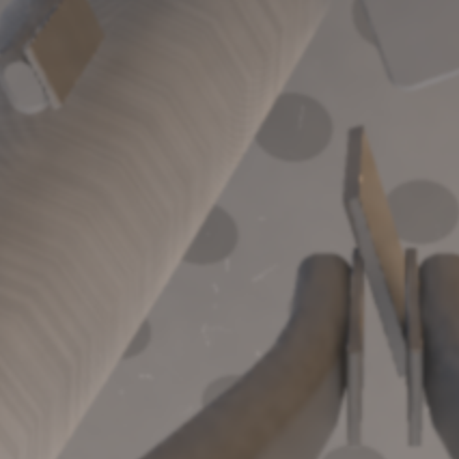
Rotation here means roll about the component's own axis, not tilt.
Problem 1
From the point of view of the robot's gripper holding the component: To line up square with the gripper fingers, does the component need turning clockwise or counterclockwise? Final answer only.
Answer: clockwise
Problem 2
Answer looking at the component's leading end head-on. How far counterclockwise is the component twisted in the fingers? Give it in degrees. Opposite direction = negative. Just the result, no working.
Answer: -17
